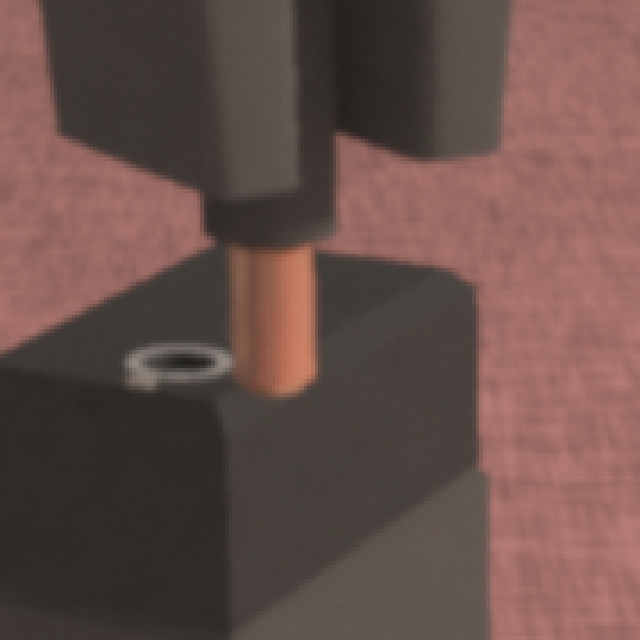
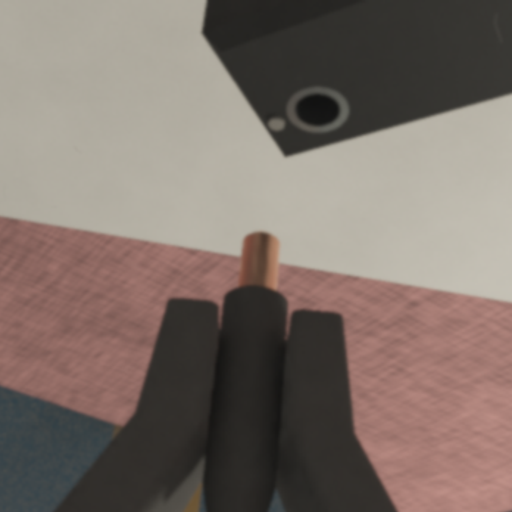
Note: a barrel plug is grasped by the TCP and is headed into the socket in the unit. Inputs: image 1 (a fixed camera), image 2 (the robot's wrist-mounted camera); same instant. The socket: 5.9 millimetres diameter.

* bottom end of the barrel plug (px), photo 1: [273, 385]
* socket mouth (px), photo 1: [179, 362]
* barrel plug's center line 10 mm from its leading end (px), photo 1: [270, 243]
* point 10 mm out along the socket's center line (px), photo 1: [175, 232]
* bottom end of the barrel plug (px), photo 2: [261, 238]
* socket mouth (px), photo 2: [317, 110]
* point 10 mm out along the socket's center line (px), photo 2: [313, 171]
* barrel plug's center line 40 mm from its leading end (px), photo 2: [237, 503]
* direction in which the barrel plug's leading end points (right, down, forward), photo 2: [0.09, -0.88, 0.48]
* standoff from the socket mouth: 5.0 mm
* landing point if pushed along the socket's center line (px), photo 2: [264, 210]
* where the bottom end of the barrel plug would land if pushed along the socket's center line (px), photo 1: [275, 456]

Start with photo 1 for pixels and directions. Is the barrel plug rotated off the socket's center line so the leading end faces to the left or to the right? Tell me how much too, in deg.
0°

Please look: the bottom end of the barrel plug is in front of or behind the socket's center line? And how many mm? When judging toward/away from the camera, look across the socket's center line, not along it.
in front, 21.0 mm

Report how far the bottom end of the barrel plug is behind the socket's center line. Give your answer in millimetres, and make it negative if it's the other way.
-21.0

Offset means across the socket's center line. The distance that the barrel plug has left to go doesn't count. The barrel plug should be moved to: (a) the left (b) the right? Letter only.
a

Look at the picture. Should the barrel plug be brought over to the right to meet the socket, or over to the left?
left
